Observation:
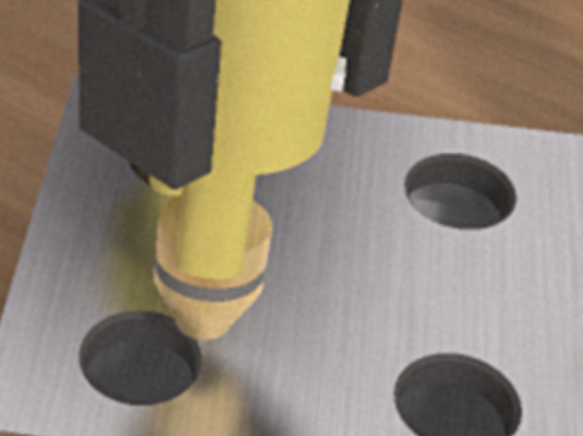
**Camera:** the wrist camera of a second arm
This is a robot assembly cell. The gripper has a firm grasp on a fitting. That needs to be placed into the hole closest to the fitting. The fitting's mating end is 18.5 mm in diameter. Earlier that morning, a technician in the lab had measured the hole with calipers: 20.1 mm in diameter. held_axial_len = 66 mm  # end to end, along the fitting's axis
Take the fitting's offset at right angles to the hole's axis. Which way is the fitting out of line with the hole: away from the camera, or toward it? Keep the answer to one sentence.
It is out of line away from the camera.

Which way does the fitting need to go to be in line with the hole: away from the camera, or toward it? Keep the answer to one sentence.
It needs to go toward the camera.

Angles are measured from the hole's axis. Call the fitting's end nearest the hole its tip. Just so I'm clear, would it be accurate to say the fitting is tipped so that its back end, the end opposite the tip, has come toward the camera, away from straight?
No

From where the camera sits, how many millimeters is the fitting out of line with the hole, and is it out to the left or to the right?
10.5 mm, to the right
